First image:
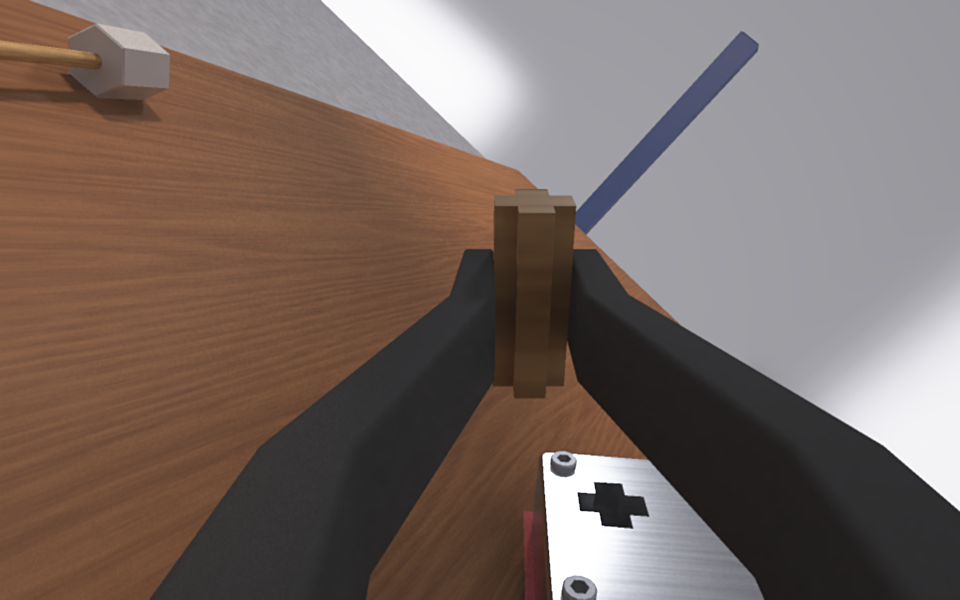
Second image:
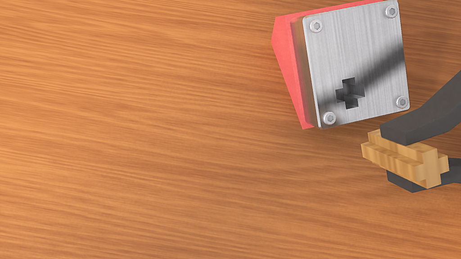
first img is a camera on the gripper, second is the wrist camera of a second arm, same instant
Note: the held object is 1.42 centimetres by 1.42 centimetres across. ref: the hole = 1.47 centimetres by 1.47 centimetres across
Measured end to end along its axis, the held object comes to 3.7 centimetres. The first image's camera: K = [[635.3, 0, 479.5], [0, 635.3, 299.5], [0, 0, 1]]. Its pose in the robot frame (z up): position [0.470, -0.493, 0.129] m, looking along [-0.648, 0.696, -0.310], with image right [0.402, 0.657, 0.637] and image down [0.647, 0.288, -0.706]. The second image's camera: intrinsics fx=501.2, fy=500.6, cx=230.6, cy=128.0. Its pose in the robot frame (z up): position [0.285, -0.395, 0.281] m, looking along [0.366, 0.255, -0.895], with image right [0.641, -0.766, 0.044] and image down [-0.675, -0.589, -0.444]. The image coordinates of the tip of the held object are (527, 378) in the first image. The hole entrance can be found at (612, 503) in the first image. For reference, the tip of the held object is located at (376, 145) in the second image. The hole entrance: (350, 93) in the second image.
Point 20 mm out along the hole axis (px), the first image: (624, 423)
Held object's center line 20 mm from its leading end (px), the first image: (530, 289)
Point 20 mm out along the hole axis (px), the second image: (369, 97)
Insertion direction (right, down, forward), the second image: [-0.19, -0.16, 0.97]
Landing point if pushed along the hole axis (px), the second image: (350, 135)
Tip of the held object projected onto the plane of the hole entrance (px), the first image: (517, 487)
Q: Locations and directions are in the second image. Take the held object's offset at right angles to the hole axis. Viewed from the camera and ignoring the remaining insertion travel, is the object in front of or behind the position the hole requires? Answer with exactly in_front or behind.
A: behind
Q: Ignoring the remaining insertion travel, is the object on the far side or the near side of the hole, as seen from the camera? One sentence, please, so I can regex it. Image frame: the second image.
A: It is on the far side.
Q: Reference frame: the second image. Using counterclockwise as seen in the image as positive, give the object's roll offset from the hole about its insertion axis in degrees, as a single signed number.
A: 3
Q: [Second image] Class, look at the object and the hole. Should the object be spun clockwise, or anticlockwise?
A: clockwise
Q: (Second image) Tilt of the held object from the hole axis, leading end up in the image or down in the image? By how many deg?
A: 0°
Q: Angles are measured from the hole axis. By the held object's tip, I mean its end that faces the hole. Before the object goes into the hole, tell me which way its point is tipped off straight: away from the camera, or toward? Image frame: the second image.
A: Toward
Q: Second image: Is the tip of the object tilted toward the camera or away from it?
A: toward
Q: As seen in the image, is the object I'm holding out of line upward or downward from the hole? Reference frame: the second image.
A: downward
